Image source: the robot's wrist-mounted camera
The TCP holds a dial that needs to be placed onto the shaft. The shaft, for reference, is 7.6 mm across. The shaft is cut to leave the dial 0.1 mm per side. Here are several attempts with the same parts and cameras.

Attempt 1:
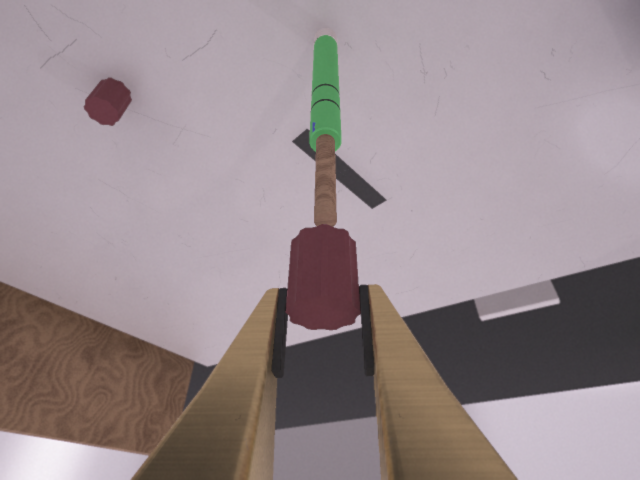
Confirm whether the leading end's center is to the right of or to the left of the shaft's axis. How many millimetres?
0.6 mm left
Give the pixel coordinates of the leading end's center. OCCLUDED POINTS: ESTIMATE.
[323, 245]

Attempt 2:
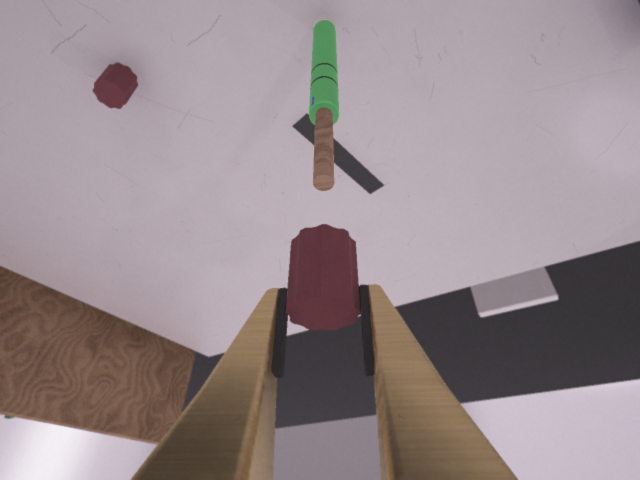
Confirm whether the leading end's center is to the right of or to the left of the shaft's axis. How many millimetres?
0.1 mm right
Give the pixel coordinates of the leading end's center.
[323, 245]

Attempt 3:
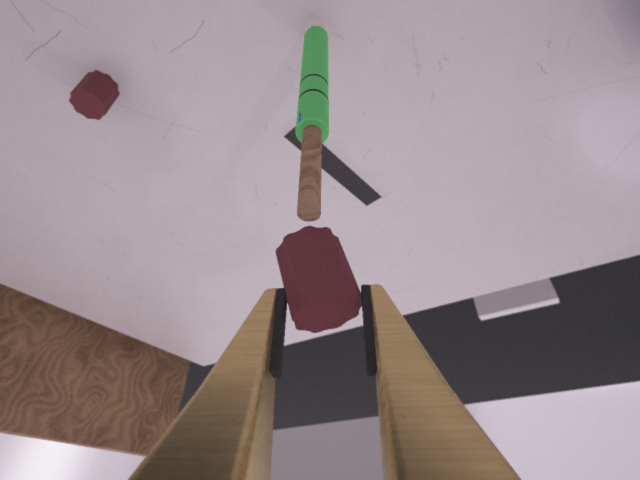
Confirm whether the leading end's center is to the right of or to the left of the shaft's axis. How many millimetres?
0.0 mm
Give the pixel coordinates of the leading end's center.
[307, 247]

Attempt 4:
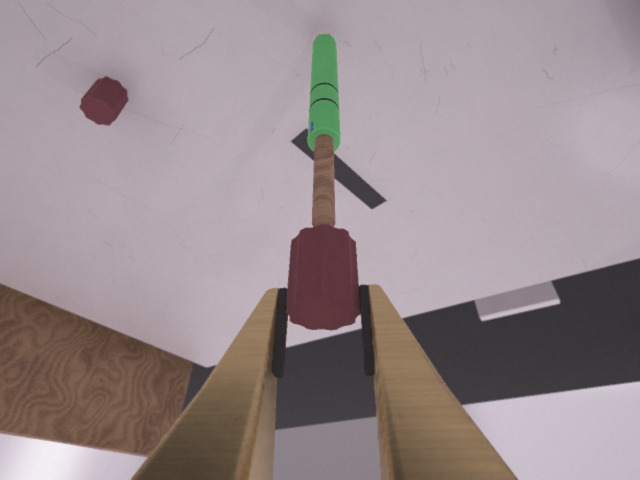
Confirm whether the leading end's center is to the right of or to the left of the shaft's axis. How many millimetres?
0.0 mm
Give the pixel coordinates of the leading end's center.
[323, 245]

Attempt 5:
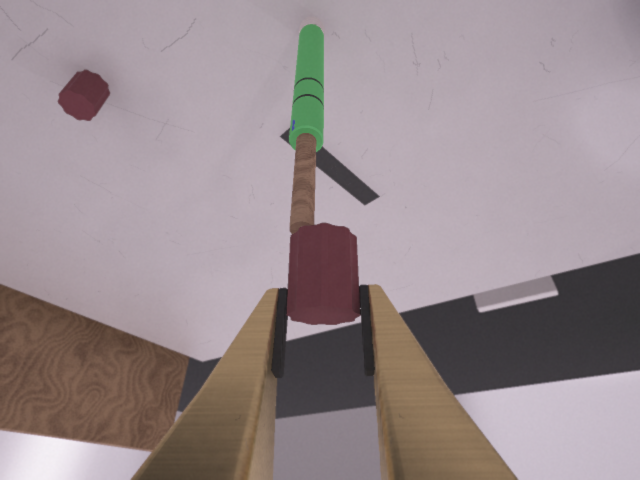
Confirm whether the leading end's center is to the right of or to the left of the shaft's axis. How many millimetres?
6.6 mm right
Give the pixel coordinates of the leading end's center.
[323, 238]
